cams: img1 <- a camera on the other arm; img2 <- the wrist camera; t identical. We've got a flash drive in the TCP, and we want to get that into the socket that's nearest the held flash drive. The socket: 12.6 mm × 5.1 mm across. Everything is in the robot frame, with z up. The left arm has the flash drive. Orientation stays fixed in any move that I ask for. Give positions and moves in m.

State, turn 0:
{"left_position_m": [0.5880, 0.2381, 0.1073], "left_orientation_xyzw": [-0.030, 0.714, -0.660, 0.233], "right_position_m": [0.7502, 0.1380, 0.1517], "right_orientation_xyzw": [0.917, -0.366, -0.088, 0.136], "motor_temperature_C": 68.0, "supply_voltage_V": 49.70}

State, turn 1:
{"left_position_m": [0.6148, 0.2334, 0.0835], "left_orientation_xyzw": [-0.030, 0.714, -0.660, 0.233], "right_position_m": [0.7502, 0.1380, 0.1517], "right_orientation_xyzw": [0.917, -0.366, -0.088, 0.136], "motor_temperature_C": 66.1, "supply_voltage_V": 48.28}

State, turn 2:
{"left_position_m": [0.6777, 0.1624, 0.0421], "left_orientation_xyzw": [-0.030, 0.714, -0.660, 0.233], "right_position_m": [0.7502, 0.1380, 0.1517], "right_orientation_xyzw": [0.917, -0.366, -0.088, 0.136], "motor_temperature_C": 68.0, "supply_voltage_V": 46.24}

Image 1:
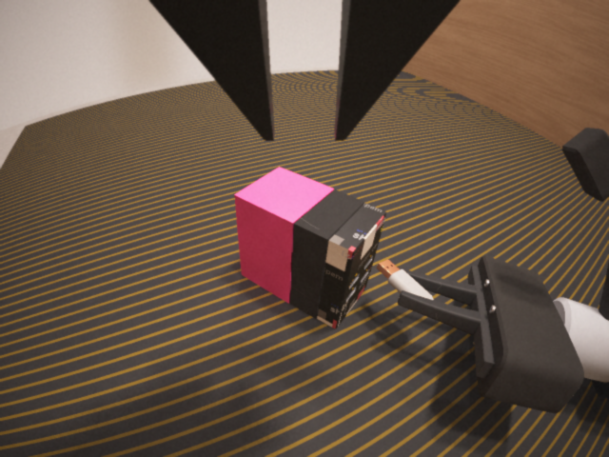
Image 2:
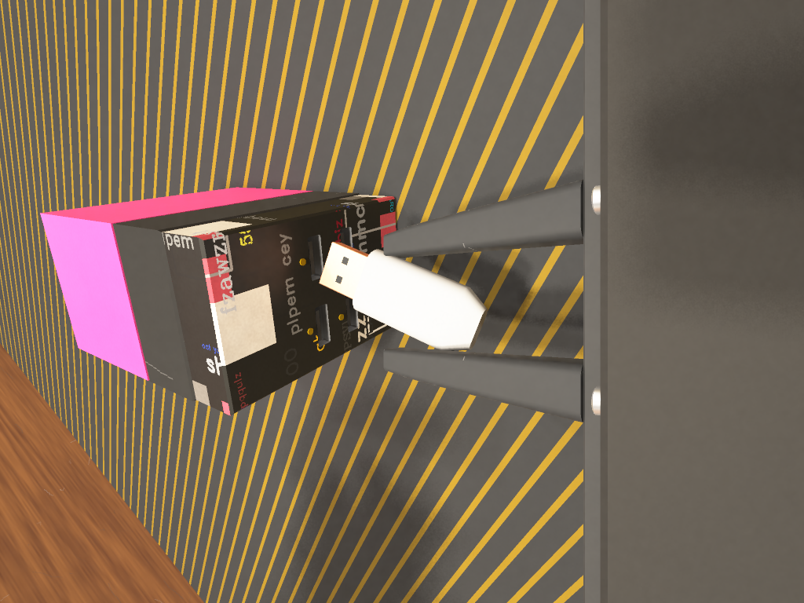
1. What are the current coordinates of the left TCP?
[0.6777, 0.1624, 0.0421]
